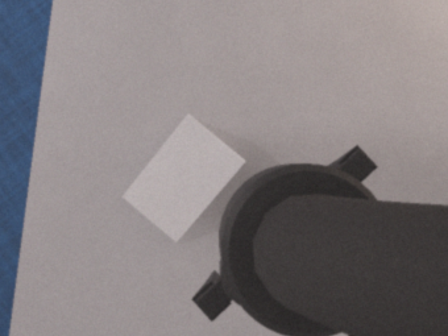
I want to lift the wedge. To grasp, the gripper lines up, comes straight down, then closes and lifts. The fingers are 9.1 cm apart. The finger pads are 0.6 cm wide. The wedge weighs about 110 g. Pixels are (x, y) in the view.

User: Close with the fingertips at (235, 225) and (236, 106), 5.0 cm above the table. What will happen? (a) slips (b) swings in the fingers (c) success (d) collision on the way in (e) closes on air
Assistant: e
